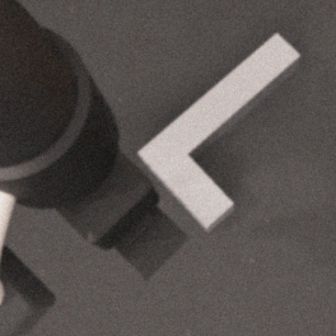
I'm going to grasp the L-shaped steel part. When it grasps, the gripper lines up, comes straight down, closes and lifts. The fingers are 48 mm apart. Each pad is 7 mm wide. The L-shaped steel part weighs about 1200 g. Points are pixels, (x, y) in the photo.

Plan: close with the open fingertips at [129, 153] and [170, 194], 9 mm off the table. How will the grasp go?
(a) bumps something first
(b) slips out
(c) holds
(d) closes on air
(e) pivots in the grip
a
